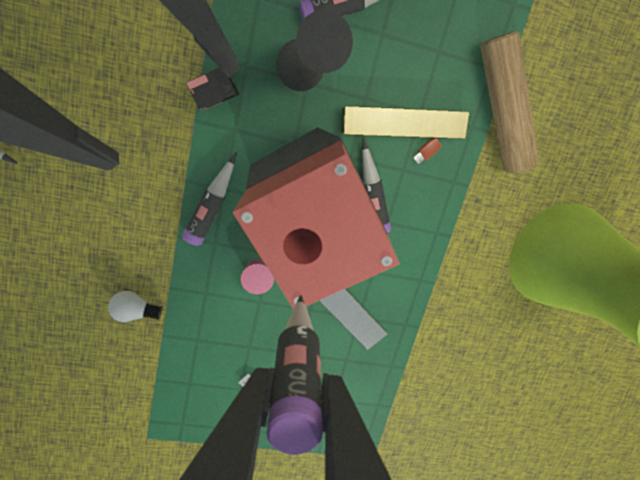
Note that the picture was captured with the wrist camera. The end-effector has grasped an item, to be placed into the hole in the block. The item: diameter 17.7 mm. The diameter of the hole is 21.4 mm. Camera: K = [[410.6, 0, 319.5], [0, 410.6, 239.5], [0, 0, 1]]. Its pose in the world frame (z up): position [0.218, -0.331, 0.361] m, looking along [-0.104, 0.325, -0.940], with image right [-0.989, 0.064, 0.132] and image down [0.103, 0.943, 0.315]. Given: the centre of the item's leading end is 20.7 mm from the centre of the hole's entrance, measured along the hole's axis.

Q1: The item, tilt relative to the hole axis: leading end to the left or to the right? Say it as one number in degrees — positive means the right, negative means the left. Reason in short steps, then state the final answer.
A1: Leading end at [300, 296]
50 mm back along its center line: [297, 359]
If it were straight, that would be at [295, 360]
The difference has a component of 2.0 px to the right
At about 2.53 px/mm, that's 2.0 / 2.53 = 0.8 mm
Its rear end leans asin(0.8 / 50) = 1° that way, so its leading end points to the left
So: -1
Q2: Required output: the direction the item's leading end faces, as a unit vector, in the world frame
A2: [-0.11, -0.05, -0.99]
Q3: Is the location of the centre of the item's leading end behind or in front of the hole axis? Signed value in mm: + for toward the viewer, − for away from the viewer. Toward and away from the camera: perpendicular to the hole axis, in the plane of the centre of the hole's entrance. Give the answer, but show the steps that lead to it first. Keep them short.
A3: Leading end at [300, 296], hole at [302, 246]
Gap along the axis ≈ 20.7 mm
Pushed straight in, it lands at [302, 277]
Its miss has a component of 30.8 px away from the viewer
Scale that way ≈ 1.65 px/mm
Offset = 30.8 / 1.65 = 18.7 mm
So: -18.7
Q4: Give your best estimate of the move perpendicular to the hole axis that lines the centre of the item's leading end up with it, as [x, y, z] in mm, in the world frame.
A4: [-1.6, -18.5, 1.3]
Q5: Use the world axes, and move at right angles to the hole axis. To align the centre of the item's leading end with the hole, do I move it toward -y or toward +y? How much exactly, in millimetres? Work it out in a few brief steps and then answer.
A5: Move to the right ≈ -1.1 mm, along [-0.98, 0.15, 0.12]
Move away from the viewer ≈ -18.6 mm, along [0.14, 0.99, -0.08]
y: -1.1 × 0.15 + -18.6 × 0.99 = -18.6 mm
So: 18.6 mm -y
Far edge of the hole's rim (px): [301, 264]
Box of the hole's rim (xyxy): [282, 228, 322, 264]
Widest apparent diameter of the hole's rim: 40 px
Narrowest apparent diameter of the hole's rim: 36 px
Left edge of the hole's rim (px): [282, 245]
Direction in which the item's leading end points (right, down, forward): [-0.02, -0.37, 0.93]
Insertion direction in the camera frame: [0.00, -0.38, 0.92]
